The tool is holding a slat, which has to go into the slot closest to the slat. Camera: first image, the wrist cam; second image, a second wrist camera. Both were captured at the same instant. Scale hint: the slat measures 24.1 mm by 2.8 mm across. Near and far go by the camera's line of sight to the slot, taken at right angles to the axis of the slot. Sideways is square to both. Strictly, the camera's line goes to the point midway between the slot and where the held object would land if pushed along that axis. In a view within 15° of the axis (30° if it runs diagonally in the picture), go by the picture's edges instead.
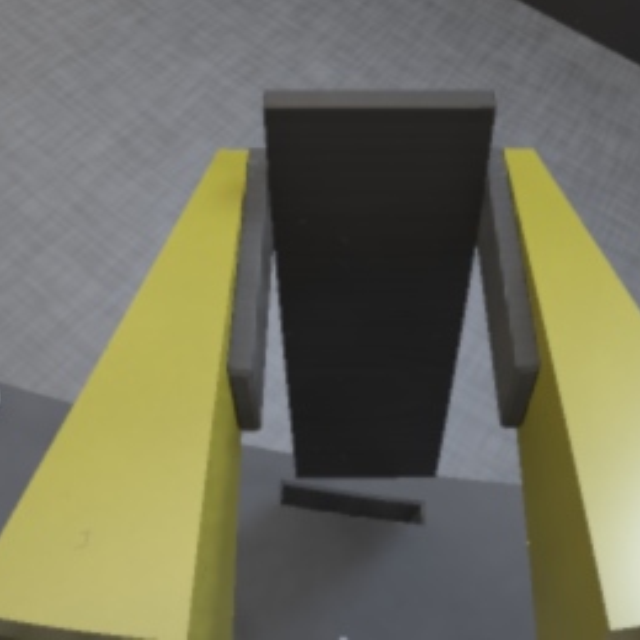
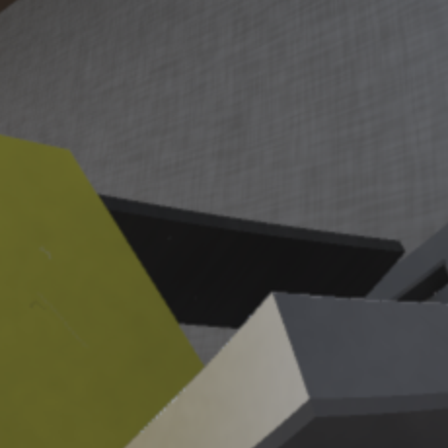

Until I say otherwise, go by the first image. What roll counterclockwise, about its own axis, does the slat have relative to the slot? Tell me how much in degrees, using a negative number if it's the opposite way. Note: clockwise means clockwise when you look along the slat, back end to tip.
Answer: +4
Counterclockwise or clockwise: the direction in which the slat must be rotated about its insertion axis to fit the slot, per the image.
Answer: clockwise
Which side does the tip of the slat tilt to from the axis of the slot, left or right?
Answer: right
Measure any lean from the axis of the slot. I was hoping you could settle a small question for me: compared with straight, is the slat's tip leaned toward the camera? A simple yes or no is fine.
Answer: No
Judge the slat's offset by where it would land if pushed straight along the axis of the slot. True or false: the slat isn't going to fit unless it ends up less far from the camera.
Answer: True
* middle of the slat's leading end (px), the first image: (366, 472)
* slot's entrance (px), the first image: (353, 503)
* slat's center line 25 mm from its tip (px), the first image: (368, 406)
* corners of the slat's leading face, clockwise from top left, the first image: (296, 464), (435, 463), (436, 477), (295, 478)
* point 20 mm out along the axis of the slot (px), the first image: (382, 448)
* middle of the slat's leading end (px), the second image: (365, 289)
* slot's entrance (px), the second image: (394, 309)
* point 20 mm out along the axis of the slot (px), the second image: (331, 279)
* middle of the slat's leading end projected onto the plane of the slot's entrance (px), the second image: (392, 303)
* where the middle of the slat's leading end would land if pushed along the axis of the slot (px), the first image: (353, 496)
